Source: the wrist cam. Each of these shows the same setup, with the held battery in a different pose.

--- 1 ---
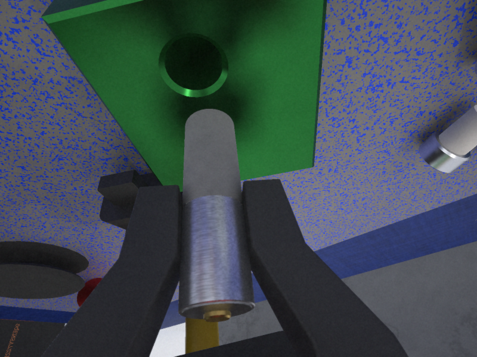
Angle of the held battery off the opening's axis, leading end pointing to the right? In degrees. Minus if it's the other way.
0.6
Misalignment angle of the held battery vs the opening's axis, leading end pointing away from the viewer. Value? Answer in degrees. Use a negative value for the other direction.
0.0

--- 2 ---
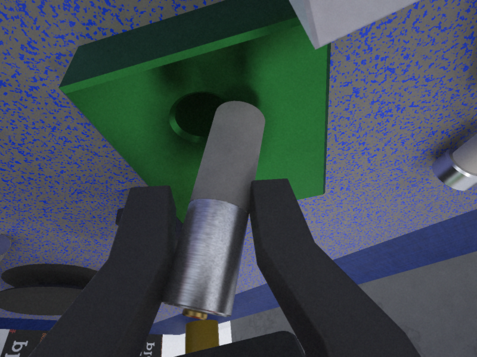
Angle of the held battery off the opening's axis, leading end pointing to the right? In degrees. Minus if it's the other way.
16.6
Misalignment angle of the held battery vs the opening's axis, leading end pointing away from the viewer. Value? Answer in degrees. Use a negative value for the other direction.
-8.4

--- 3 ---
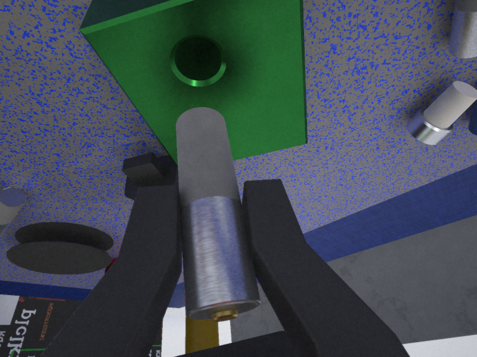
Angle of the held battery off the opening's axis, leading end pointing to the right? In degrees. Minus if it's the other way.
-3.5

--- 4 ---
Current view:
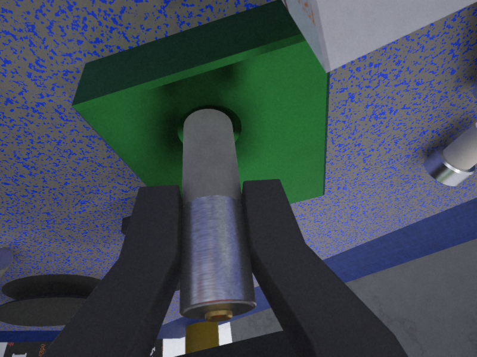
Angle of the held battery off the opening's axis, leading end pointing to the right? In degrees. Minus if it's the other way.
2.8
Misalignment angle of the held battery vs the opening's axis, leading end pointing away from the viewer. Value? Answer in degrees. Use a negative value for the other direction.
0.0

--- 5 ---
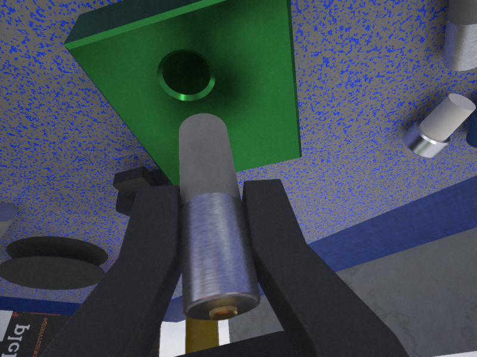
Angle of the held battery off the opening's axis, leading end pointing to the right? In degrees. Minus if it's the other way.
-2.4
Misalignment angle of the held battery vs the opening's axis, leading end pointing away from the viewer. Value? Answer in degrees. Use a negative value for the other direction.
4.2

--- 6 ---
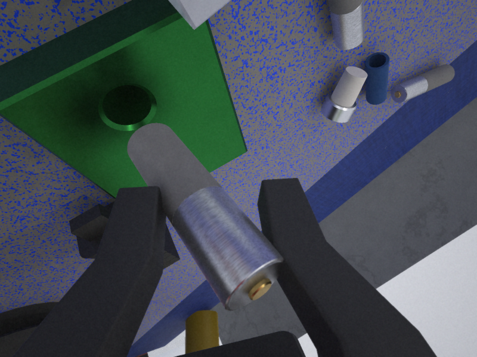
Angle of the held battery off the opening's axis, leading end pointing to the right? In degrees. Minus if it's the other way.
-7.9
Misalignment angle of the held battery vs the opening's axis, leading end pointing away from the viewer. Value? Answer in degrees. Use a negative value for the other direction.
5.3

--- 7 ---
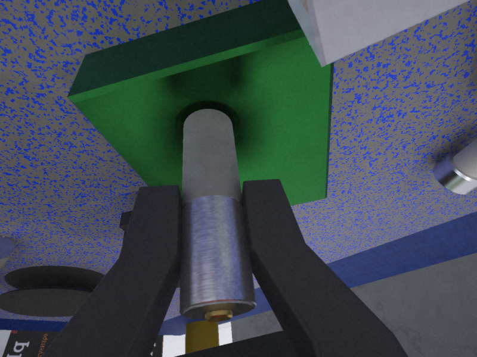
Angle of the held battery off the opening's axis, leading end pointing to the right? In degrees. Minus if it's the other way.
0.0
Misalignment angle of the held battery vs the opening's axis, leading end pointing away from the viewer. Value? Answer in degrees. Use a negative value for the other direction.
0.0
